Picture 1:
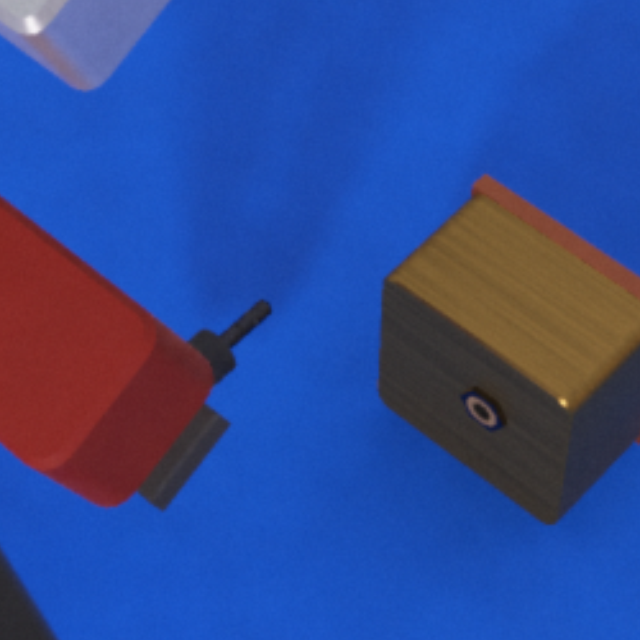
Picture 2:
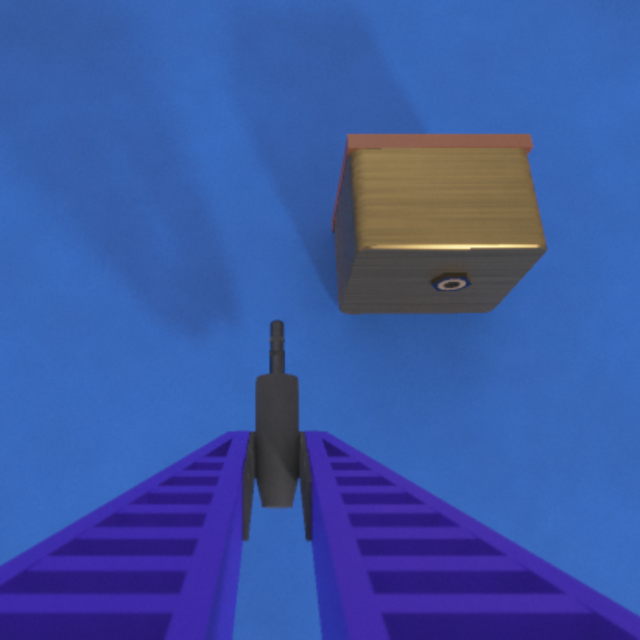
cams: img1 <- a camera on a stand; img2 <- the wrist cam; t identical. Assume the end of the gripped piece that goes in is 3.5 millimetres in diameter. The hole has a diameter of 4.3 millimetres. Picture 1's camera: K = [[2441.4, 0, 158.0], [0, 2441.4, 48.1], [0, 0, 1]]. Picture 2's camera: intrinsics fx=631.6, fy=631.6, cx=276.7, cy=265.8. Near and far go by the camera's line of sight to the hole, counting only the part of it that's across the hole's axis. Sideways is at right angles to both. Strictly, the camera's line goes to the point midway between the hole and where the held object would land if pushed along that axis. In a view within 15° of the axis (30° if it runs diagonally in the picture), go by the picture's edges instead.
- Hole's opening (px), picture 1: (481, 411)
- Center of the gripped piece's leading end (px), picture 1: (267, 305)
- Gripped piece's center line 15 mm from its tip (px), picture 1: (214, 352)
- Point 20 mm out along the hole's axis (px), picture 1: (413, 479)
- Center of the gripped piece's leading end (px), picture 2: (277, 321)
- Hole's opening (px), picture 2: (451, 284)
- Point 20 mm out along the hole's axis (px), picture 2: (462, 360)
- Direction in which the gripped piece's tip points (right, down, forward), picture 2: [0.00, -0.91, 0.42]
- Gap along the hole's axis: 10.9 mm
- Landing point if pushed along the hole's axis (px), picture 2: (276, 280)
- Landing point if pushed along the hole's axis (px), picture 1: (304, 271)

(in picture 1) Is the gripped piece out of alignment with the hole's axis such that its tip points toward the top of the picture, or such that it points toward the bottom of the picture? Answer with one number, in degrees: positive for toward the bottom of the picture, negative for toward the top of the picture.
1

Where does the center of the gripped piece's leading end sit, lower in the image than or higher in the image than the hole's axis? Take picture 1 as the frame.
Higher

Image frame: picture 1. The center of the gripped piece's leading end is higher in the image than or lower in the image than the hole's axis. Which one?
Higher

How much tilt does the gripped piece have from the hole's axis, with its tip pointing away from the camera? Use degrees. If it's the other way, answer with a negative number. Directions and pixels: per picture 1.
0

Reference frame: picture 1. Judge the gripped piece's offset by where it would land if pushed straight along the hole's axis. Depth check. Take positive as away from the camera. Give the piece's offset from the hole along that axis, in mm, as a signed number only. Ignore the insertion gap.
+14.0

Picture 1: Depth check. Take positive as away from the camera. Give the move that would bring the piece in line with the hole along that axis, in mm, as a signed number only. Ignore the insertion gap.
-14.0

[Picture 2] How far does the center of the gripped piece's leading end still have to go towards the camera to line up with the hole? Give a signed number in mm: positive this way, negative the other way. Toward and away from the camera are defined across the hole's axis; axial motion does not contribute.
-11.0

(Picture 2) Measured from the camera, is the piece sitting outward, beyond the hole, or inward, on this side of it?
Inward
